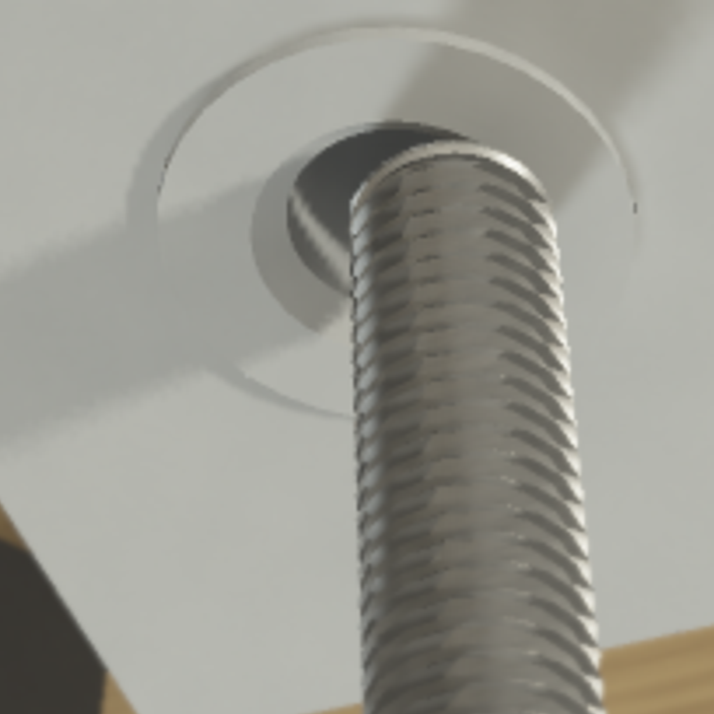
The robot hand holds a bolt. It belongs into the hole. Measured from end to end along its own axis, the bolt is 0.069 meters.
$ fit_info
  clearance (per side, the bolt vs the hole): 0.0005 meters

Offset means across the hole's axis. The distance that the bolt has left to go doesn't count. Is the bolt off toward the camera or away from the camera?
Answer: toward the camera
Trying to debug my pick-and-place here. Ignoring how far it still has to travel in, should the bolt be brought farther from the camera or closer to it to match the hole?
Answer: Farther
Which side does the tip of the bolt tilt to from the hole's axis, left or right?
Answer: Left
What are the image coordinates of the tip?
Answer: (451, 221)
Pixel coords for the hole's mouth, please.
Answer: (396, 242)
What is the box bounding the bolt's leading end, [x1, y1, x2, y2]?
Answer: [350, 137, 552, 300]
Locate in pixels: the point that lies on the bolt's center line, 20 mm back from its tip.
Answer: (467, 465)
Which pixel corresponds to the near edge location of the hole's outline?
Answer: (398, 150)
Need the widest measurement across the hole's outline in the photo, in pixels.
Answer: 224
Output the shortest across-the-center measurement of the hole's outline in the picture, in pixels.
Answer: 177
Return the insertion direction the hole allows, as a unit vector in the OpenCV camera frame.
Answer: [0.00, -0.78, 0.63]
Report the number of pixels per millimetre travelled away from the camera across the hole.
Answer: 13.7
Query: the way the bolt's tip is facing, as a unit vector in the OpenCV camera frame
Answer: [-0.05, -0.78, 0.63]
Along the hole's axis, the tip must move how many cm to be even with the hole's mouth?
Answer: 0.24 cm
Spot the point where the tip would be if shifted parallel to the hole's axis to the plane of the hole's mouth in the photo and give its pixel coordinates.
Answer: (452, 194)
